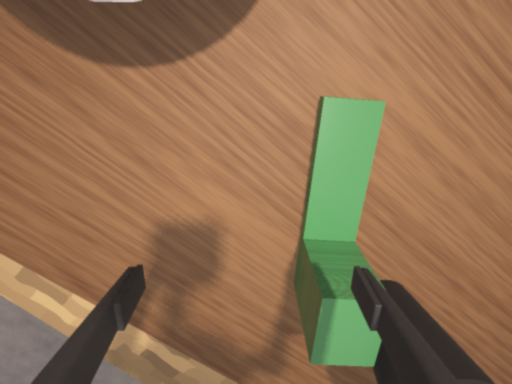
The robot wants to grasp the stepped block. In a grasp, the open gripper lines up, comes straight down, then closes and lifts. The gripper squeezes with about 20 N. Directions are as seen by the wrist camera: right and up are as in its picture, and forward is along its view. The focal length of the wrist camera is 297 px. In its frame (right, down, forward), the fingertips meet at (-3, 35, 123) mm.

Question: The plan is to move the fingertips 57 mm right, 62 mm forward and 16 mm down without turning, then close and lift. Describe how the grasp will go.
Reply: It's held firmly, and lifts cleanly.
